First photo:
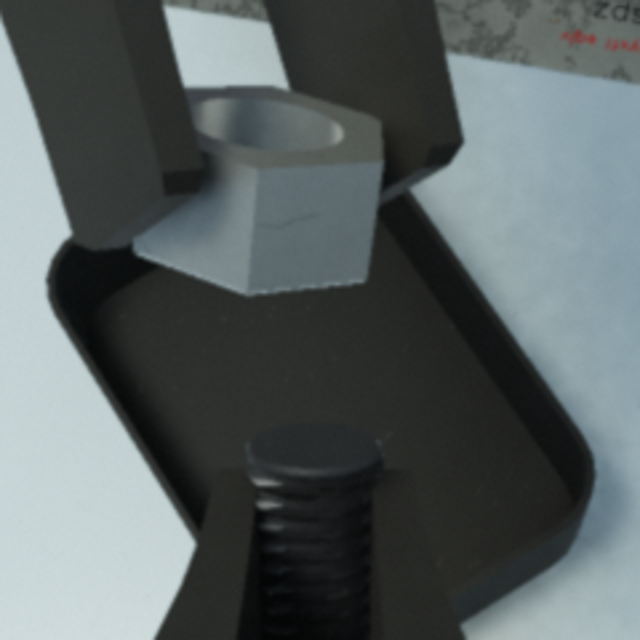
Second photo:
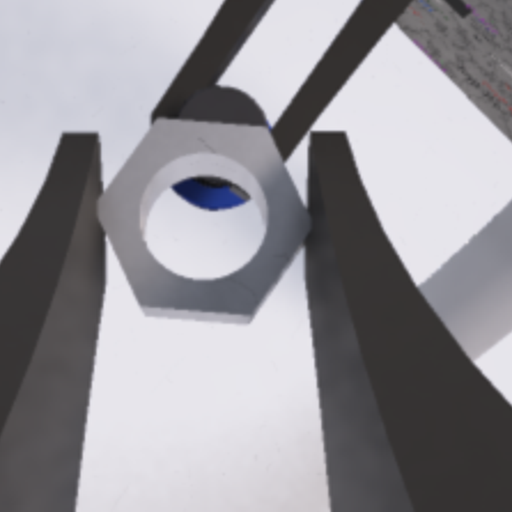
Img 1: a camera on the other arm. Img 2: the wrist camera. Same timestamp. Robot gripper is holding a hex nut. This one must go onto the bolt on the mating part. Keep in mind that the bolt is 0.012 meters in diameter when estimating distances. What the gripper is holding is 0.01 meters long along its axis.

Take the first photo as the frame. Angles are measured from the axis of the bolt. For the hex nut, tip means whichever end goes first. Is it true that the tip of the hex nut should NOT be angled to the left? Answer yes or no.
yes

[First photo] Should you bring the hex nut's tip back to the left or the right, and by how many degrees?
The right, 7°

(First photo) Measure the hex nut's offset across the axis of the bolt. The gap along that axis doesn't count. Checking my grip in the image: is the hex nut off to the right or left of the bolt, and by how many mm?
Left, 4.7 mm

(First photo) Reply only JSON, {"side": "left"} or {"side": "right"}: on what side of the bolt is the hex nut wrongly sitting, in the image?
{"side": "left"}

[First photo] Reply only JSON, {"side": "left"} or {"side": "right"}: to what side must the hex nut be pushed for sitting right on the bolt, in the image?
{"side": "right"}

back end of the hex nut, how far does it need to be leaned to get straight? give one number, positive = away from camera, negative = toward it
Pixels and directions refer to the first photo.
+9°

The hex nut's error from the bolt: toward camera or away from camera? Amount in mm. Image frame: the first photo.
Away from camera, 10.9 mm.
